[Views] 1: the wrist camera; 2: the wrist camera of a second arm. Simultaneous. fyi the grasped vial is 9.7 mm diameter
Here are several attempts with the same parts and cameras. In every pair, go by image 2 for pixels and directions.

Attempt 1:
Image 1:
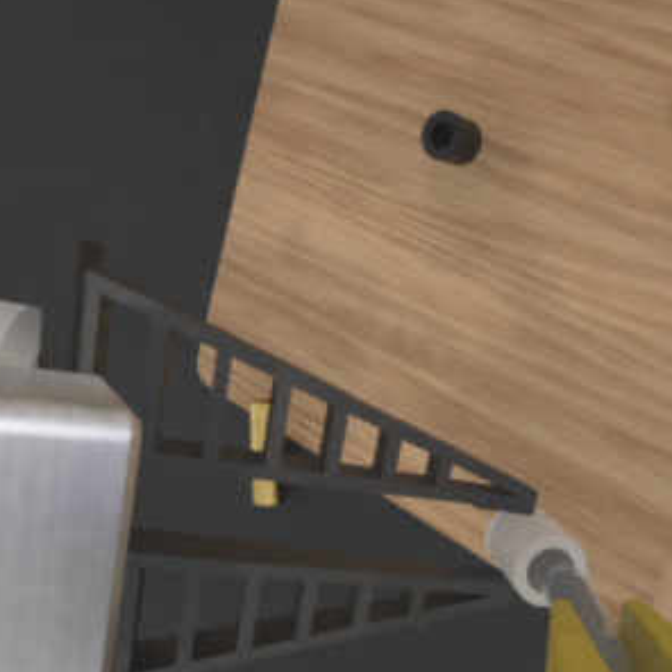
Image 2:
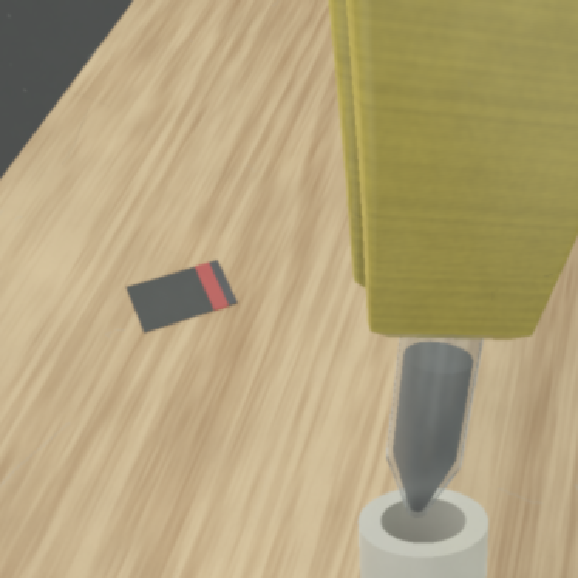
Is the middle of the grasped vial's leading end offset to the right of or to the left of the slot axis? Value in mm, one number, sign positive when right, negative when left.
-0.9
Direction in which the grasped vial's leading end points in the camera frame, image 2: [-0.13, 0.86, 0.49]

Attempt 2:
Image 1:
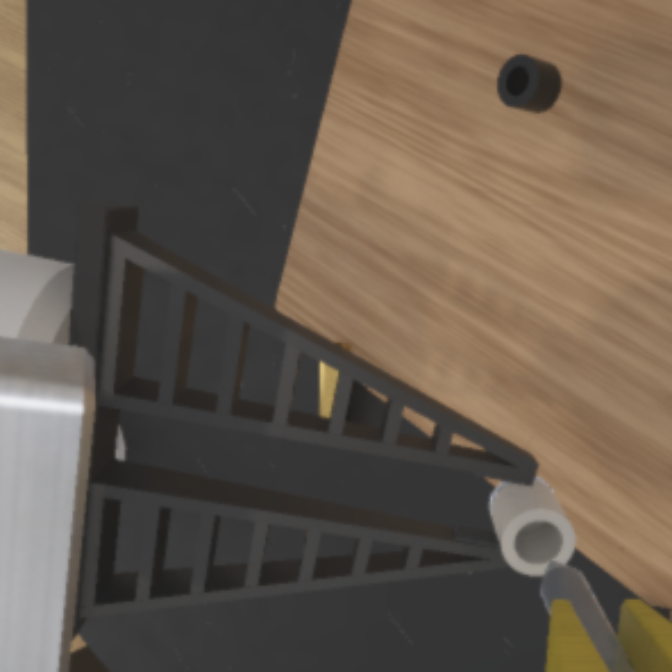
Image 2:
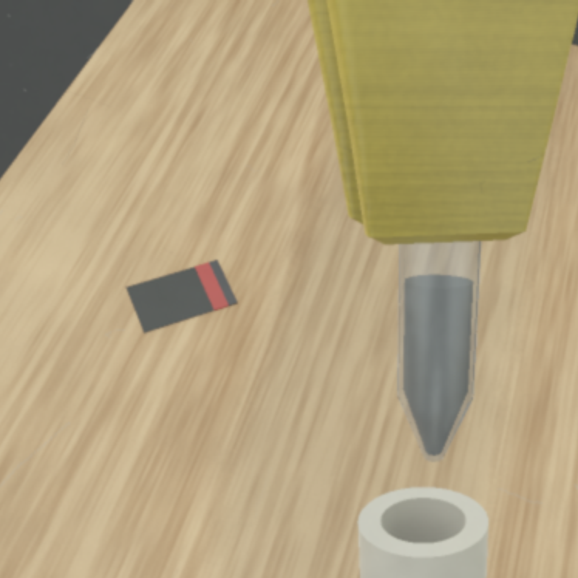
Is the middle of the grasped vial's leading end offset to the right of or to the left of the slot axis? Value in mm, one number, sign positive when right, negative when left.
1.3
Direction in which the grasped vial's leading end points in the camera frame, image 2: [-0.03, 0.94, 0.33]

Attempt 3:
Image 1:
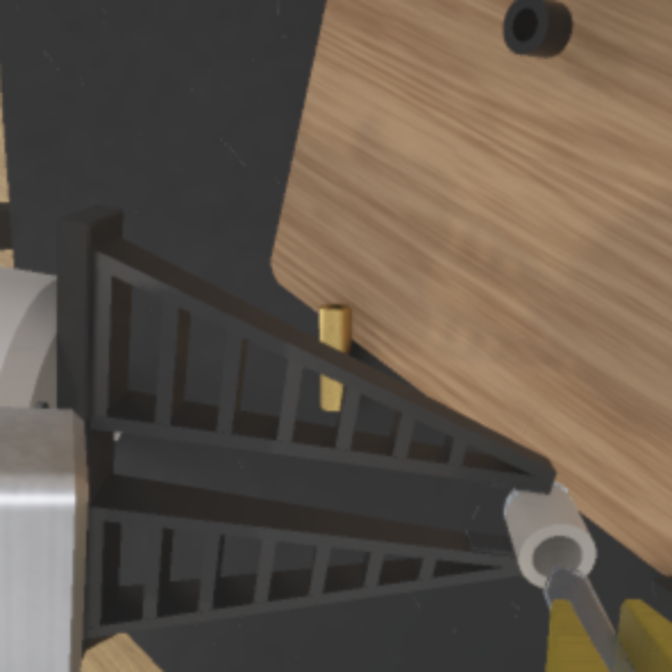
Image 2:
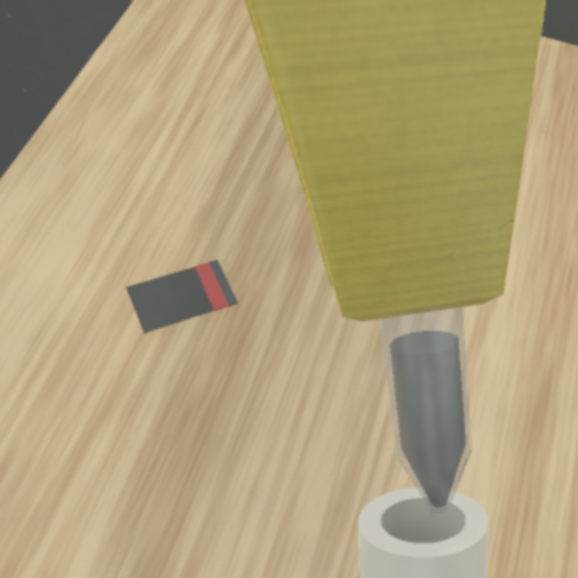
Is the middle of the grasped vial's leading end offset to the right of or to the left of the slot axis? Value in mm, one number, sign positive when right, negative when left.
2.1
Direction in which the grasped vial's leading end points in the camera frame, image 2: [0.08, 0.92, 0.39]

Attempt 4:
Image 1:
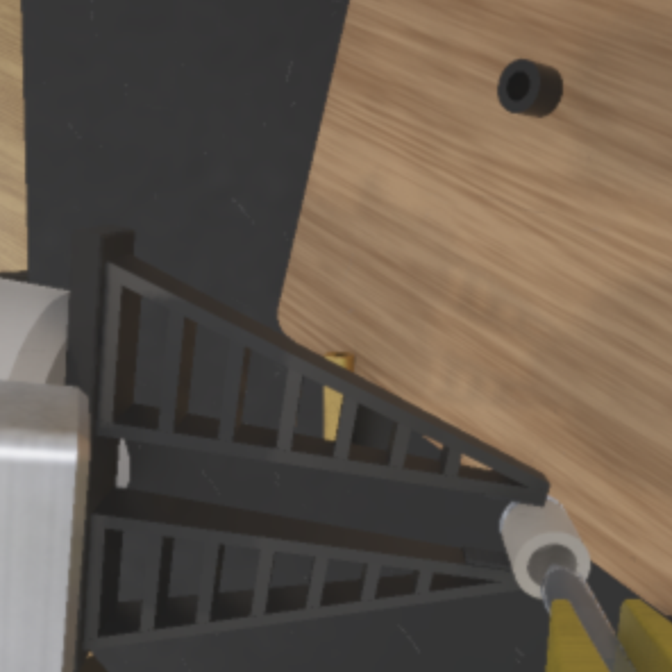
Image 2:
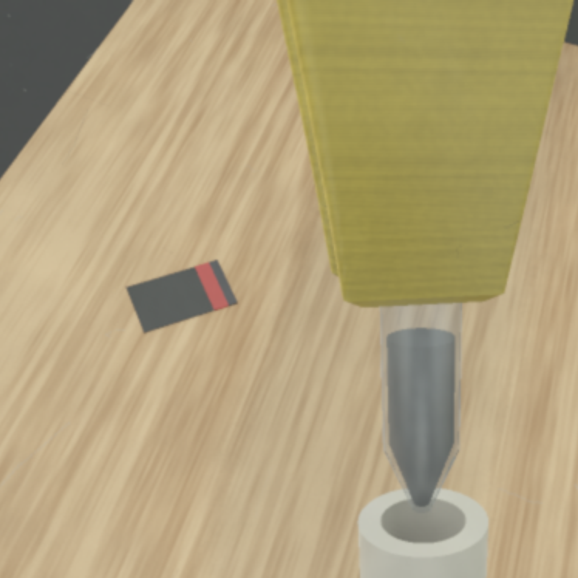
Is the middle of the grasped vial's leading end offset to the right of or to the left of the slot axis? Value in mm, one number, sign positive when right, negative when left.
-0.2
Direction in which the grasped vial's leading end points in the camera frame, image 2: [0.00, 0.94, 0.34]

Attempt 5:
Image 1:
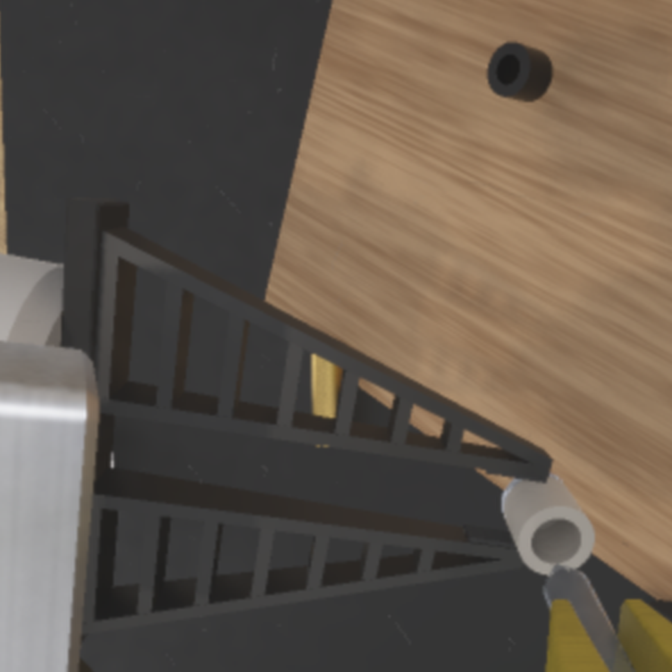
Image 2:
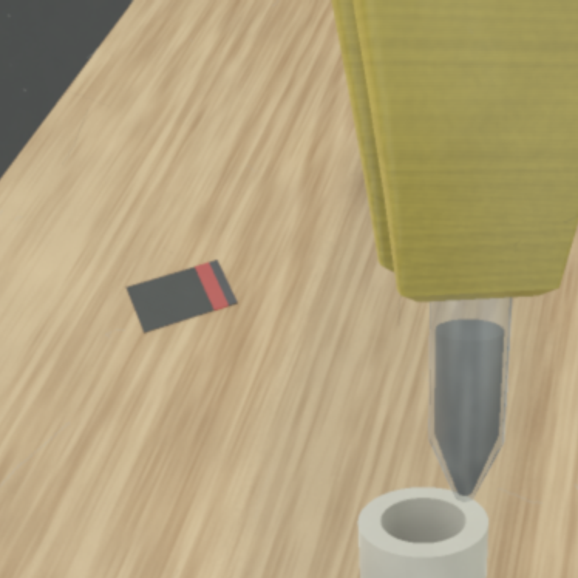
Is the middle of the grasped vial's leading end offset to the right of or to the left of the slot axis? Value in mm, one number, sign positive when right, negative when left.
5.4
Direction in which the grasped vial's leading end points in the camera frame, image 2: [-0.01, 0.92, 0.39]

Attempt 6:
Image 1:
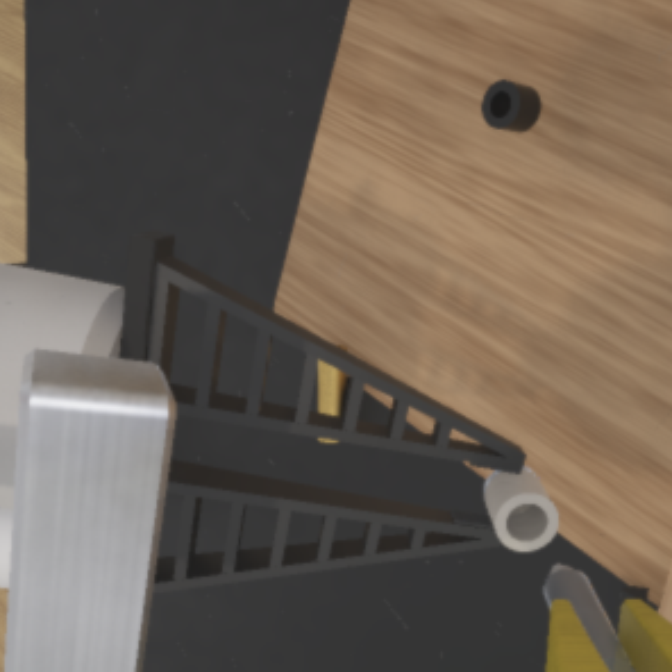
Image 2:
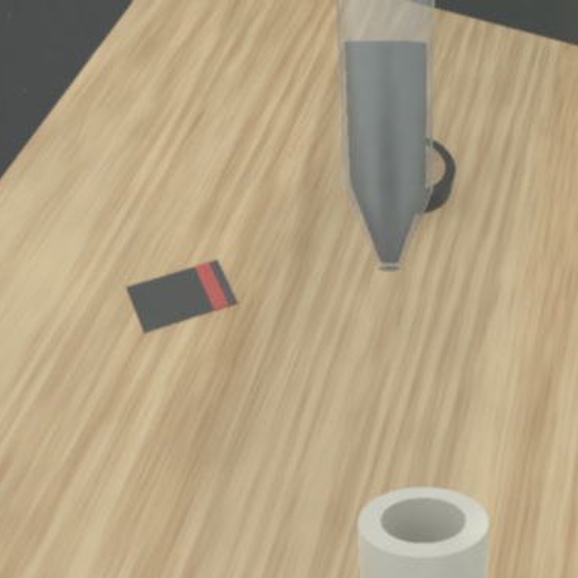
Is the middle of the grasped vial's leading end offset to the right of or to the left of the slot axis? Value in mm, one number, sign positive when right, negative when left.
-3.9
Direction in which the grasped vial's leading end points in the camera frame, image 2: [-0.01, 0.92, 0.39]
